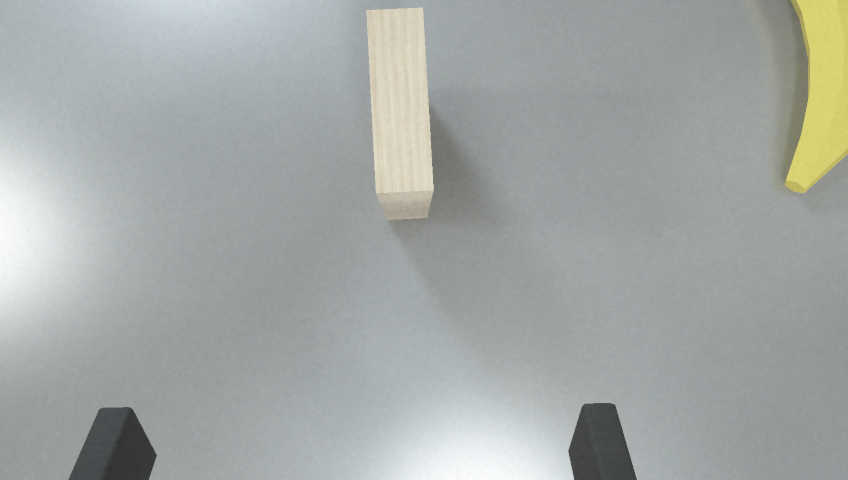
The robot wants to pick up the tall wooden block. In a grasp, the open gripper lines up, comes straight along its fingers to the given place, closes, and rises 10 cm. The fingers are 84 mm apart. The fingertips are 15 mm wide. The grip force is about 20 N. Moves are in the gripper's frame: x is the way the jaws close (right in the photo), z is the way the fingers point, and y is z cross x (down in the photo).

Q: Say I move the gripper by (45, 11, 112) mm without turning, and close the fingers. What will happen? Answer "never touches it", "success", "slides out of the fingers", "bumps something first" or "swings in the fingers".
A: bumps something first

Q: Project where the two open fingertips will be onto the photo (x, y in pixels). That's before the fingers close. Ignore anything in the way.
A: (391, 158) and (633, 158)

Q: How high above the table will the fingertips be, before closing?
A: 51 mm
